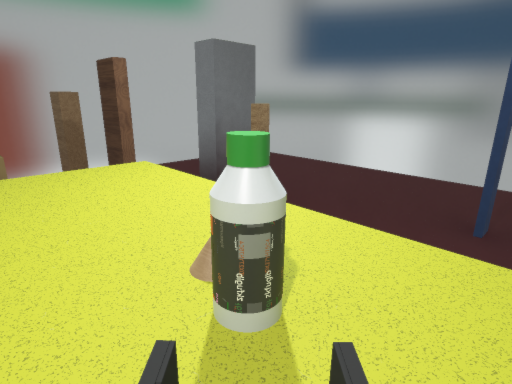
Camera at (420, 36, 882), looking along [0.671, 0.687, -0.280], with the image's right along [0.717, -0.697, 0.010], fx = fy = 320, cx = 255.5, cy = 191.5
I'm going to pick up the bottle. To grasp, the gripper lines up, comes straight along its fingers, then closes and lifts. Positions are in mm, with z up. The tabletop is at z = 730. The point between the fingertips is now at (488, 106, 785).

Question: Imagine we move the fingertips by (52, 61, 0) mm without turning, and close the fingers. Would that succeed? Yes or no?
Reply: No

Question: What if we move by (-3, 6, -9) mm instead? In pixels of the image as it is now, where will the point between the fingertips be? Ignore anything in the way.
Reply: (237, 376)
